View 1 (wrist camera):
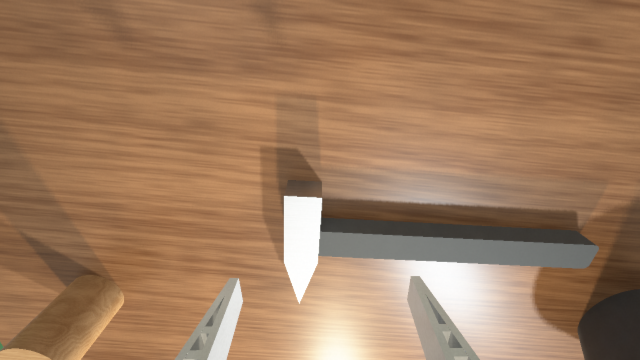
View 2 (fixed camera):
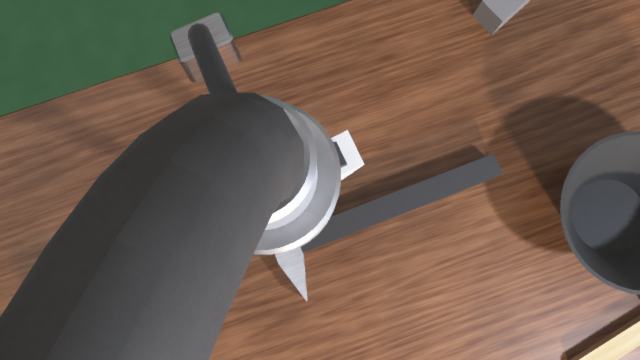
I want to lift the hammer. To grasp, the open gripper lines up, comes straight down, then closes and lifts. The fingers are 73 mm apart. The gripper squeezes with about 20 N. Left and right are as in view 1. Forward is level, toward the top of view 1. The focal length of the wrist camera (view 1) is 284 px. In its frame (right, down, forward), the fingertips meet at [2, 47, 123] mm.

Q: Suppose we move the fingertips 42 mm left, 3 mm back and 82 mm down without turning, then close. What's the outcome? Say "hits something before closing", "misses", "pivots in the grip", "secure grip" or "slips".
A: hits something before closing

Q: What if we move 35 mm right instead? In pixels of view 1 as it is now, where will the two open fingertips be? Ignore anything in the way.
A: [320, 290] and [488, 288]

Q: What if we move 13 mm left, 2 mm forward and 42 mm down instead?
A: [237, 229] and [366, 227]

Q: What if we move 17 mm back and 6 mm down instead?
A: [248, 306] and [400, 304]
